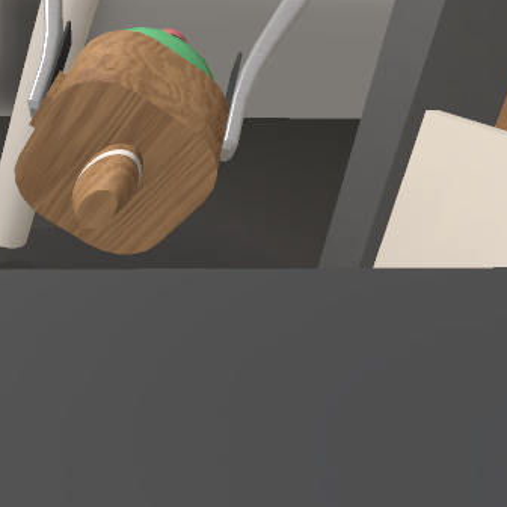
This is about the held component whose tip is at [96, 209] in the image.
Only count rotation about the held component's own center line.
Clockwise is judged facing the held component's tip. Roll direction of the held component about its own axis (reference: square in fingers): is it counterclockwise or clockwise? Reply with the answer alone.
Clockwise
